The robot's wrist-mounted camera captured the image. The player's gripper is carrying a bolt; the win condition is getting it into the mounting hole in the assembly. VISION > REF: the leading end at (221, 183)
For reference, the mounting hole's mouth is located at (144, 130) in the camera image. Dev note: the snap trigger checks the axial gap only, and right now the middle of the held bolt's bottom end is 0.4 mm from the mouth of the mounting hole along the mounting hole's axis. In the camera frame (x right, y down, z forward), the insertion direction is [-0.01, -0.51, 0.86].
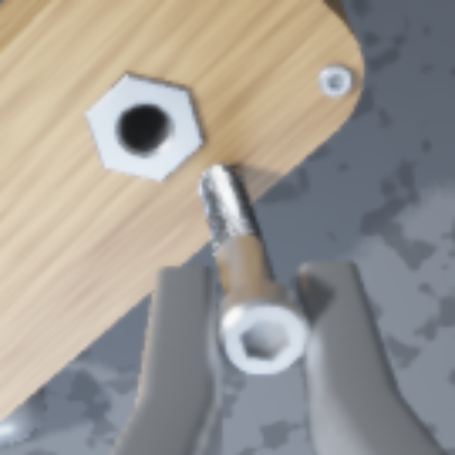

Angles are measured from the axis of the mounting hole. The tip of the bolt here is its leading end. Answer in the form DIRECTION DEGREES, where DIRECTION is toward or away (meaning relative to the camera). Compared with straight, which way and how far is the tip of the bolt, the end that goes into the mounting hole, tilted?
away 3

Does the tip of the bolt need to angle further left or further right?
Further right

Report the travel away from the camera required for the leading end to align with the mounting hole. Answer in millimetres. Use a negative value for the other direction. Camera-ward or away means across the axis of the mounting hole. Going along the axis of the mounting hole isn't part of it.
-7.8

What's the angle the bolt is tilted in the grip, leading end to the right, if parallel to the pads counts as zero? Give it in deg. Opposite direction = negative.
-4

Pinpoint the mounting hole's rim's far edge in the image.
(146, 153)

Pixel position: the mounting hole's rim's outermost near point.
(143, 107)

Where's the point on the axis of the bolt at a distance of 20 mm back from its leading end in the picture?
(241, 256)

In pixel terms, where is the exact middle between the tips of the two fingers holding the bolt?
(255, 298)

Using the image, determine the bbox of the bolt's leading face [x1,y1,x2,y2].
[199, 163, 244, 203]

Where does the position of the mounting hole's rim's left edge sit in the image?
(119, 131)

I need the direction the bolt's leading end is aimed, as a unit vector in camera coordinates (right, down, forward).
[-0.08, -0.46, 0.88]

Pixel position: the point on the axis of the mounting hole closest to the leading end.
(144, 131)

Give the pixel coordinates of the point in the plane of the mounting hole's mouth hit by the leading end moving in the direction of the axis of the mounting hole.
(221, 182)
